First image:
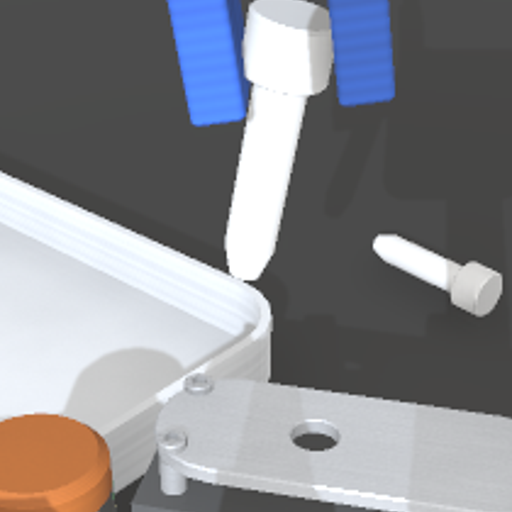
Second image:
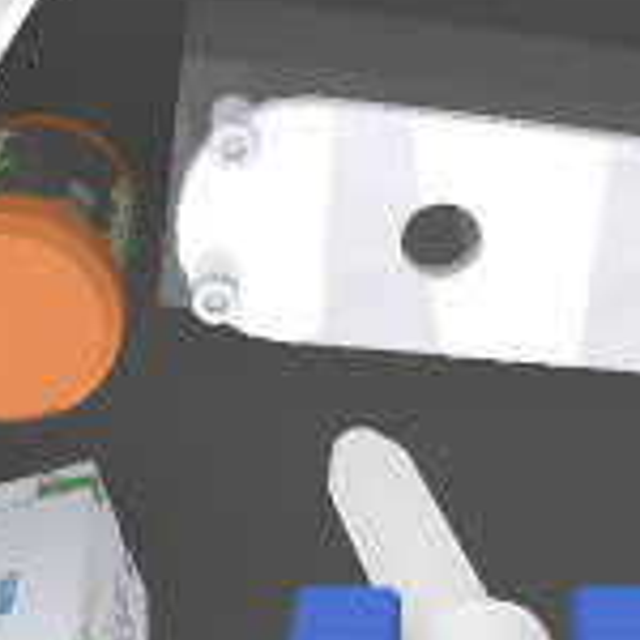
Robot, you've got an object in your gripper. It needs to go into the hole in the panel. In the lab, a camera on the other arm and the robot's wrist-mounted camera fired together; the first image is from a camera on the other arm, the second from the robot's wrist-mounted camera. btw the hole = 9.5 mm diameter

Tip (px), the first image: [244, 272]
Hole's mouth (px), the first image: [315, 434]
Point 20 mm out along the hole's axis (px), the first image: [320, 345]
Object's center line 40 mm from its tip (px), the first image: [293, 25]
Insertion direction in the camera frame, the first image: [-0.02, 0.74, 0.68]
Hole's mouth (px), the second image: [442, 241]
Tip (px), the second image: [357, 451]
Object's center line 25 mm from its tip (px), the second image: [437, 606]
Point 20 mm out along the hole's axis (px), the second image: [468, 316]
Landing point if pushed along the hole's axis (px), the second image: [329, 287]
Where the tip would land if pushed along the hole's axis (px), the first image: [243, 448]
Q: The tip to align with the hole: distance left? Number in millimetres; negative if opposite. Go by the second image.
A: -14.1
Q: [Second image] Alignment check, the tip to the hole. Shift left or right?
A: Right
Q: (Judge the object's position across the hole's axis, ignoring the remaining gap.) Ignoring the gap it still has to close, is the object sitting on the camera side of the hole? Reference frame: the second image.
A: No
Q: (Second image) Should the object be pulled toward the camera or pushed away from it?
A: pulled
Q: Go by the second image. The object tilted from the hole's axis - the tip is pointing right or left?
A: Left
